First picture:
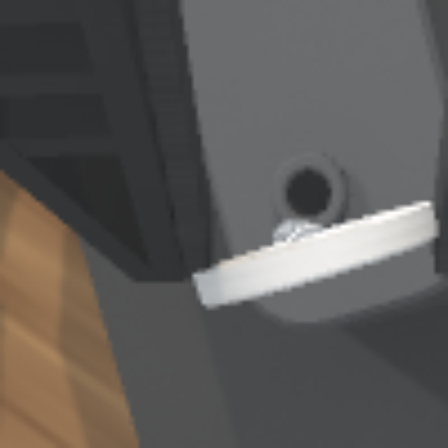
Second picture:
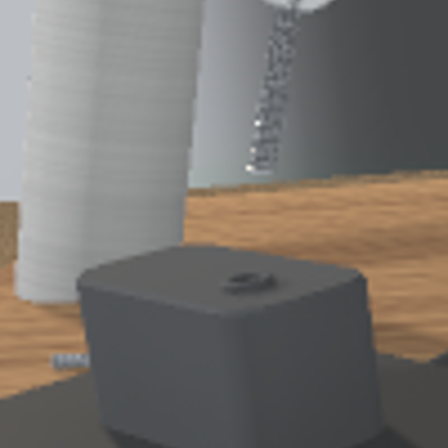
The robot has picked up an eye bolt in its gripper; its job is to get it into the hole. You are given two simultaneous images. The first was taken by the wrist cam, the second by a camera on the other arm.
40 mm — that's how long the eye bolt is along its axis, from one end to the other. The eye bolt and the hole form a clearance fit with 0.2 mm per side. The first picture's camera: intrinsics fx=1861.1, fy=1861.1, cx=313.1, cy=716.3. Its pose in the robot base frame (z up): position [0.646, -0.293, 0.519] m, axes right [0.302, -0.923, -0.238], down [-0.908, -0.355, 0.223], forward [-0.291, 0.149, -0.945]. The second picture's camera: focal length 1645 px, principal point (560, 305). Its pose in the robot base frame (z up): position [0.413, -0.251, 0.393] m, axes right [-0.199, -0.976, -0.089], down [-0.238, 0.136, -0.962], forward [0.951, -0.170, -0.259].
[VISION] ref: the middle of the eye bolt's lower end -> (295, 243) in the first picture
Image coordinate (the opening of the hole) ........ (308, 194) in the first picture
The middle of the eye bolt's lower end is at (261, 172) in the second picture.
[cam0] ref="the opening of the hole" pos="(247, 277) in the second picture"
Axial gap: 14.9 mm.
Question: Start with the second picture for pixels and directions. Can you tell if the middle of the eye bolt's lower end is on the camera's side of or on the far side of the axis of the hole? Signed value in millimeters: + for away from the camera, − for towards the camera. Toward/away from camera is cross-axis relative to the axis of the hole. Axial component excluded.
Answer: -3.8
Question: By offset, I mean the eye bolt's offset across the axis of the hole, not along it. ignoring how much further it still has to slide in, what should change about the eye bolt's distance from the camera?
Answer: make it farther
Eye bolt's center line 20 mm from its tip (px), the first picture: (308, 250)
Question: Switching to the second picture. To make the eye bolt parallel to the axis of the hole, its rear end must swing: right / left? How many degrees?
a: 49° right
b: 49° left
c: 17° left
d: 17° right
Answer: c
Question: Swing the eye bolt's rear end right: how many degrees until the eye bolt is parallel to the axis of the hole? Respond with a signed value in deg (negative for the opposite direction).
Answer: -17
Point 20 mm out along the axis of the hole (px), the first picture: (250, 184)
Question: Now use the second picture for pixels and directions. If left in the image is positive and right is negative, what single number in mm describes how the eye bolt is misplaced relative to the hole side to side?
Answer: -3.9 mm
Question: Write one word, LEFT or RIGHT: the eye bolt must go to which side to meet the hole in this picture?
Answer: LEFT
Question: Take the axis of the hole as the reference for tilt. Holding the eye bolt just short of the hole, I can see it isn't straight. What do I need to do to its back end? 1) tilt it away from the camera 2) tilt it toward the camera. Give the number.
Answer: 2
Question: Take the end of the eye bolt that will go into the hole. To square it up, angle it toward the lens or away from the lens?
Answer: Away from the lens
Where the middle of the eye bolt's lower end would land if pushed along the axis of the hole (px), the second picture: (276, 279)
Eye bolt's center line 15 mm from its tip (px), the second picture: (279, 62)
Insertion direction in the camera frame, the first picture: [0.24, -0.22, 0.95]
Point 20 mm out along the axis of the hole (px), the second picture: (226, 134)
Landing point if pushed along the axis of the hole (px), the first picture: (334, 246)
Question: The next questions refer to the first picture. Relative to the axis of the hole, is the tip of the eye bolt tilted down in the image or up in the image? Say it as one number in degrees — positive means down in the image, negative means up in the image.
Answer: -2
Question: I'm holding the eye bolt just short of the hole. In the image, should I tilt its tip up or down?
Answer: Down
